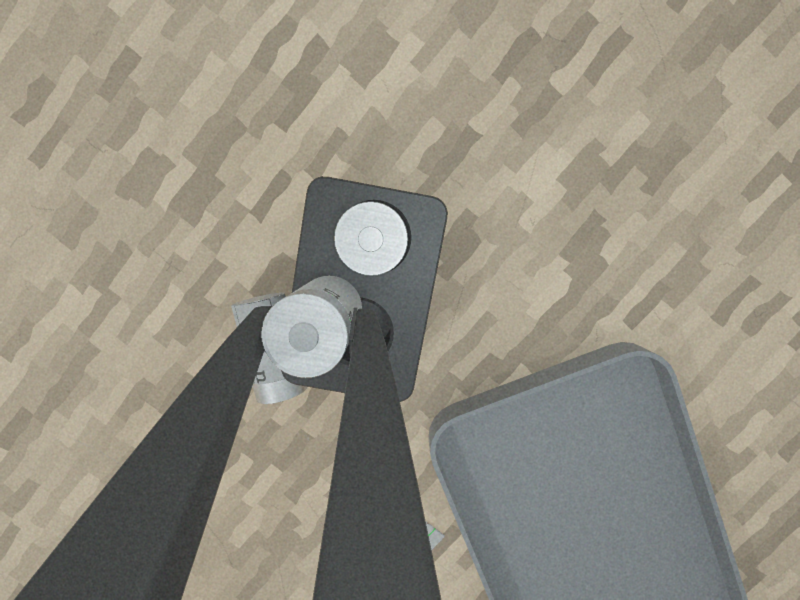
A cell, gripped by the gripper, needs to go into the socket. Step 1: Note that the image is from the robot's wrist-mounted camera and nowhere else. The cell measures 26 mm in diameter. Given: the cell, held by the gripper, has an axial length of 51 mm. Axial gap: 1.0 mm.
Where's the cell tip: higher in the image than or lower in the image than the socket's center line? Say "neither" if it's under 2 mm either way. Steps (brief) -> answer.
Tip at (330, 307), socket at (357, 332)
Gap along the axis ≈ 1.0 mm
Pushed straight in, it lands at (330, 306)
Its miss has a component of 25.8 px toward the top of the picture
Scale that way ≈ 2.39 px/mm
Offset = 25.8 / 2.39 = 10.8 mm
=> higher
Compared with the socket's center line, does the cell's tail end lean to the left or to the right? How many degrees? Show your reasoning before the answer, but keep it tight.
Tip at (330, 307)
50 mm back along its center line: (304, 336)
If it were straight, that would be at (304, 336)
The difference has a component of 0.0 px to the left
At about 3.32 px/mm, that's 0.0 / 3.32 = 0.0 mm
Its tail end leans asin(0.0 / 50) = 0° that way
=> 0°
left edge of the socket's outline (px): (325, 332)
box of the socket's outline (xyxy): [325, 300, 390, 363]
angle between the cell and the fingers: 28°
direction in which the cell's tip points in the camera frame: [0.01, -0.16, 0.99]
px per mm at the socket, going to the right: 2.4
